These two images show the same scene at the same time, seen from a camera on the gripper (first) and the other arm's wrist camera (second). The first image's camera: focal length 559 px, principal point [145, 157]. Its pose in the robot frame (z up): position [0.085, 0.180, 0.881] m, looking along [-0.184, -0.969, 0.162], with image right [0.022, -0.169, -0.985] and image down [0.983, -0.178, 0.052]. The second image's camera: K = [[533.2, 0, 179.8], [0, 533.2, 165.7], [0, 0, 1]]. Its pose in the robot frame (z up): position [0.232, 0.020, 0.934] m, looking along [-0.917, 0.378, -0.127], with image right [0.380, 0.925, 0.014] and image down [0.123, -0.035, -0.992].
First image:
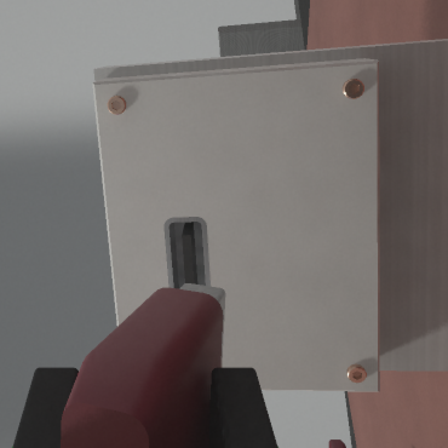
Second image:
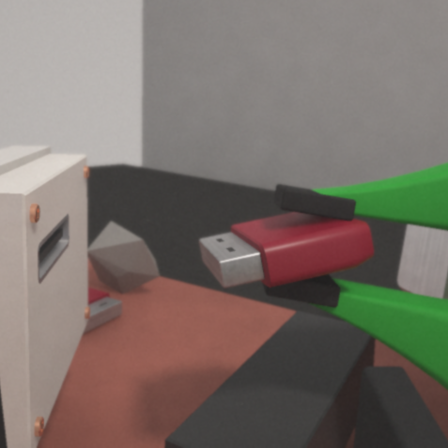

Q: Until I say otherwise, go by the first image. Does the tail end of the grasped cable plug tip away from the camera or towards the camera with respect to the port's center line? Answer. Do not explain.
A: towards
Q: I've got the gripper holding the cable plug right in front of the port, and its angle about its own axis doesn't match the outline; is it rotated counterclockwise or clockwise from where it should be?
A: It's rotated 5° clockwise from where it should be.
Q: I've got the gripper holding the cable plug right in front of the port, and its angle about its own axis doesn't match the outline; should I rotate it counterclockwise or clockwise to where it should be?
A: Rotate it 5° counterclockwise.
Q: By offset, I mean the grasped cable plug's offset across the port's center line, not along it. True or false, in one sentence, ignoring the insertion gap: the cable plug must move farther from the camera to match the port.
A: True, it must move farther from the camera.
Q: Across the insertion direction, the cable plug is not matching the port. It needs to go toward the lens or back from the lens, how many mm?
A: Back from the lens, 3.5 mm.
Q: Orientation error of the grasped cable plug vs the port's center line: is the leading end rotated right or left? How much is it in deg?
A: right, 12 degrees
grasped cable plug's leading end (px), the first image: [199, 382]
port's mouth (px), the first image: [189, 288]
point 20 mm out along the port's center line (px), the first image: [182, 330]
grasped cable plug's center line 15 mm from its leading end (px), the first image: [172, 430]
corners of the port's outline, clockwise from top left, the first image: [168, 222], [201, 221], [210, 352], [178, 352]
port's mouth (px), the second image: [55, 244]
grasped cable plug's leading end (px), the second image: [210, 261]
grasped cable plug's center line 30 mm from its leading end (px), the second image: [313, 238]
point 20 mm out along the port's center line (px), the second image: [129, 245]
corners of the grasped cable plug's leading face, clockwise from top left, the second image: [198, 238], [219, 260], [224, 289], [202, 261]
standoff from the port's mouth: 41.8 mm
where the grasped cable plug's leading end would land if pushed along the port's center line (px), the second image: [57, 259]
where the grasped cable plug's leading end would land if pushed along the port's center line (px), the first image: [209, 277]
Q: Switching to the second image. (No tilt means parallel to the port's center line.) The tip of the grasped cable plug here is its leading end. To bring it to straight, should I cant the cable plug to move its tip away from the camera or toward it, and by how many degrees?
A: Tip away from the camera, 4°
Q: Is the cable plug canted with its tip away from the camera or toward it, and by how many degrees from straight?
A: Tip toward the camera, 4°
